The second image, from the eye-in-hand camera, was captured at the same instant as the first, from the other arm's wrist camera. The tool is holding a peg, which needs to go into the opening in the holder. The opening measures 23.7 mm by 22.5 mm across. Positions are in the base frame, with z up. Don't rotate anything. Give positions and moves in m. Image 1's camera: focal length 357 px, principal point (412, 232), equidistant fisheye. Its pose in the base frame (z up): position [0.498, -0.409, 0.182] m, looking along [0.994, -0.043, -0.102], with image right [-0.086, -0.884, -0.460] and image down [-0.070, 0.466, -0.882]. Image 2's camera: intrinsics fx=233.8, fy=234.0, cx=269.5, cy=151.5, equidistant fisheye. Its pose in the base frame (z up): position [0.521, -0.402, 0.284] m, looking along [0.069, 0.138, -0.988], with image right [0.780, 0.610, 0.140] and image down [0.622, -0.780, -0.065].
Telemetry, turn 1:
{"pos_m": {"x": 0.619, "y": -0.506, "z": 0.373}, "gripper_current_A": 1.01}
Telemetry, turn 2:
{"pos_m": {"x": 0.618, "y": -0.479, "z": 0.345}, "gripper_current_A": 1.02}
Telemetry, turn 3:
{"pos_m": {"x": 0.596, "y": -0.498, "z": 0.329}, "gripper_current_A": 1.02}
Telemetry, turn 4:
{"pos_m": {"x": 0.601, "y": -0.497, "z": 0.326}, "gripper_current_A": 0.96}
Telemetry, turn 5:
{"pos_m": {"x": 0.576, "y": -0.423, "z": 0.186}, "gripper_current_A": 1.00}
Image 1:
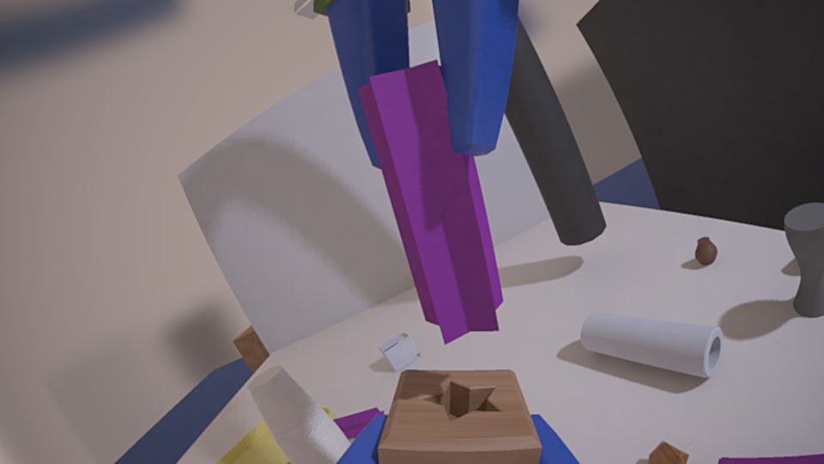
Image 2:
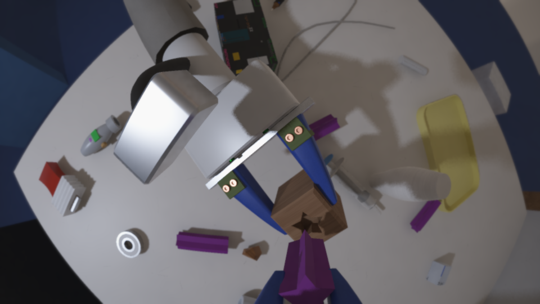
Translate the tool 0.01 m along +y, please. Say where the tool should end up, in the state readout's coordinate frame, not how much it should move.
{"x": 0.576, "y": -0.413, "z": 0.186}
